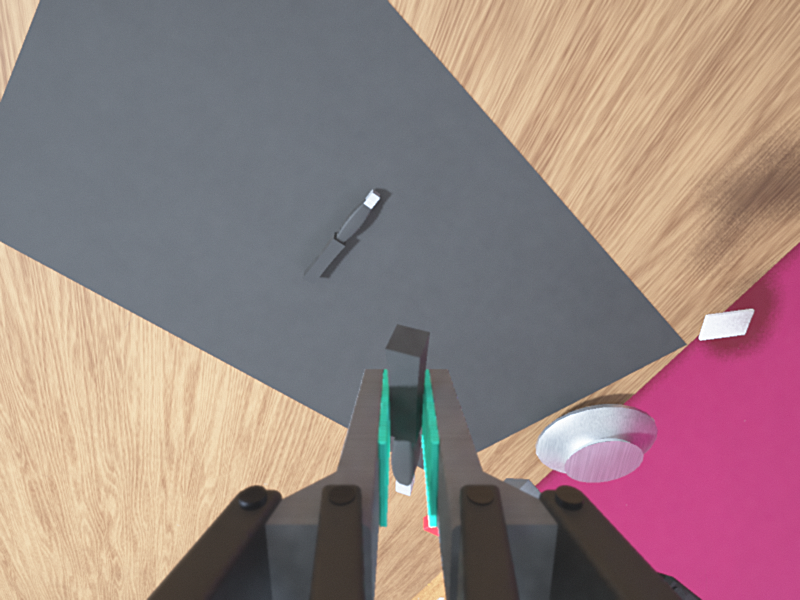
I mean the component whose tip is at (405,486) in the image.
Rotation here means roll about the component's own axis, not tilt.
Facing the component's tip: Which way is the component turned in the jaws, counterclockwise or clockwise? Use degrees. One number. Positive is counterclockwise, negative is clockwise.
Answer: 19
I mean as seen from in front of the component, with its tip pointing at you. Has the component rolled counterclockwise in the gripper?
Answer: Yes
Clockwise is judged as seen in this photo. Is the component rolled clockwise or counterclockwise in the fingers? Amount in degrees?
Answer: Clockwise, 19 deg
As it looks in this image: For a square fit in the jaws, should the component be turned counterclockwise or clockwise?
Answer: Counterclockwise
